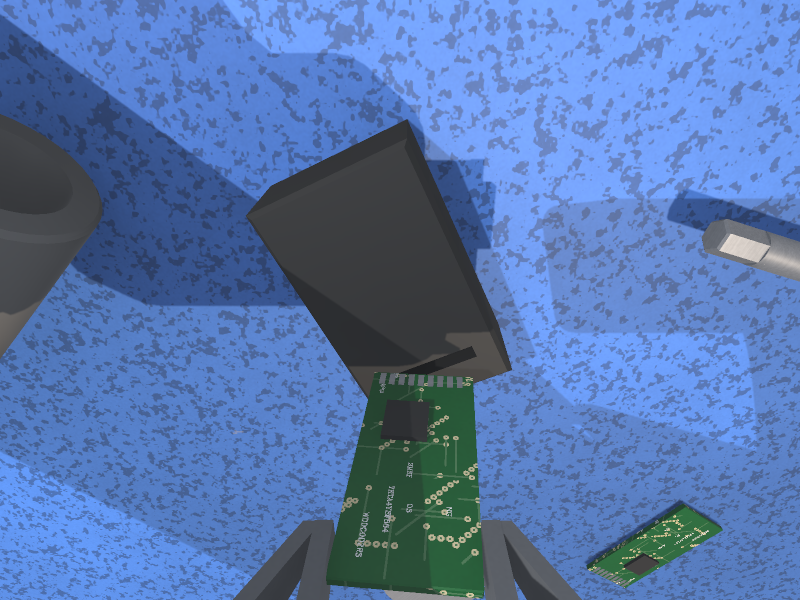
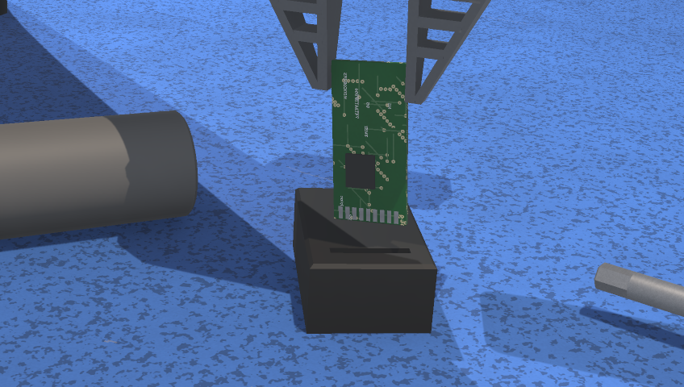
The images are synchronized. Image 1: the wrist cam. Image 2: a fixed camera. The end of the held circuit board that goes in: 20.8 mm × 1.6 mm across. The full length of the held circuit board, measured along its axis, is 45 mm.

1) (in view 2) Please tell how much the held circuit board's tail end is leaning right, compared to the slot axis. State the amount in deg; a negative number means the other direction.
-4
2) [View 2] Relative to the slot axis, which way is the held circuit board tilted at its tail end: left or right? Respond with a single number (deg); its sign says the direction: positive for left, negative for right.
+4
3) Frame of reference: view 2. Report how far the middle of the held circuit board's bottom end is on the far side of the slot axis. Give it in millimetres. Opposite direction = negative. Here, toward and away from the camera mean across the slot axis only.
+3.5
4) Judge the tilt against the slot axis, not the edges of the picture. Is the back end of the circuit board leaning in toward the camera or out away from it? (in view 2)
away
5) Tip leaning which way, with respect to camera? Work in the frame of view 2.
Toward the camera.
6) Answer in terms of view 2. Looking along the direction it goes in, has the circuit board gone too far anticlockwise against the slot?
No
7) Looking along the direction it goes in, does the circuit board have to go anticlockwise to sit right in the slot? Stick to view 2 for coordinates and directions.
Yes
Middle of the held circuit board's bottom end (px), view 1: (423, 377)
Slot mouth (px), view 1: (428, 368)
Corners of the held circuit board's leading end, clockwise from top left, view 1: (374, 371), (472, 376), (472, 382), (375, 377)
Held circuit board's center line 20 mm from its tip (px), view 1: (416, 447)
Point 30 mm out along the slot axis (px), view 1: (435, 475)
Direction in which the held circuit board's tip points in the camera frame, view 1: [0.09, -0.46, 0.88]
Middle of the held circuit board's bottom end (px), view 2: (370, 221)
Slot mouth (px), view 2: (370, 250)
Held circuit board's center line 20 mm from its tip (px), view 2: (369, 151)
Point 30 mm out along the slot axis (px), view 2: (377, 147)
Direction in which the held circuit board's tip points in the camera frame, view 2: [0.01, 0.95, 0.31]
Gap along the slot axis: 7.2 mm
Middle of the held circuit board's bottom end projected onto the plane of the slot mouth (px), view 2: (368, 245)
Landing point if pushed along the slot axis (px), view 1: (422, 356)
